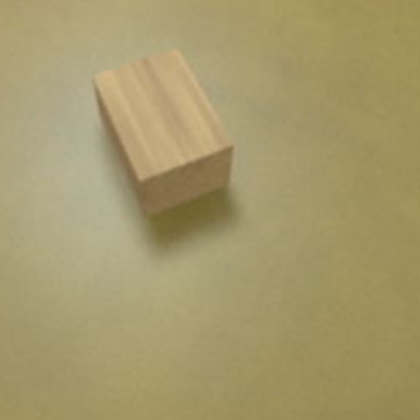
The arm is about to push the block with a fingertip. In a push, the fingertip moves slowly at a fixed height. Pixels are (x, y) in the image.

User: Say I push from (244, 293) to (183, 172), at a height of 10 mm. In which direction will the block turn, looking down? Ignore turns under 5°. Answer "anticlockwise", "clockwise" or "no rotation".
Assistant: no rotation
